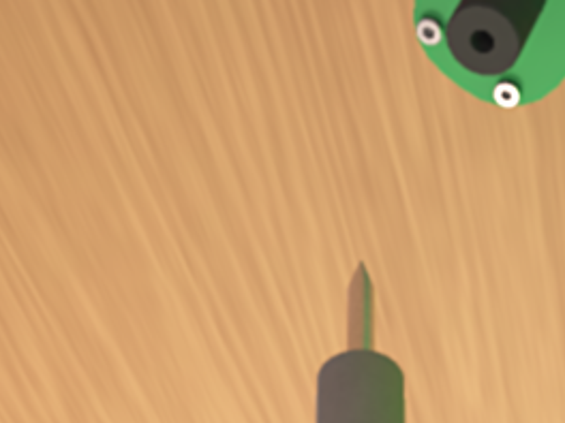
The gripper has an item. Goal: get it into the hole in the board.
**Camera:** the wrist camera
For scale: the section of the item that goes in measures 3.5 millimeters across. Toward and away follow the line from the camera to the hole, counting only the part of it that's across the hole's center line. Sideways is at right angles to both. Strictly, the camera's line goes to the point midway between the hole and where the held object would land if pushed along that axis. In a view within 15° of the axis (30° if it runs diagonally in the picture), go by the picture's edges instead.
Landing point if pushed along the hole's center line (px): (479, 45)
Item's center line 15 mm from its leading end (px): (360, 344)
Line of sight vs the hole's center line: 36 deg
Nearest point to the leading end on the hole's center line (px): (363, 258)
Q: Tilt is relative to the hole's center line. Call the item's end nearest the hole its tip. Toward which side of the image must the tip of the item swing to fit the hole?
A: Right
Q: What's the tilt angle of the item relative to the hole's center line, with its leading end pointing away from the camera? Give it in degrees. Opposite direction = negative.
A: 9
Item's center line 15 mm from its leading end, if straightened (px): (317, 341)
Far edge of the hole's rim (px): (476, 51)
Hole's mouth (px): (482, 41)
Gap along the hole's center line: 50 mm
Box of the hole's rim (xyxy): [469, 29, 494, 53]
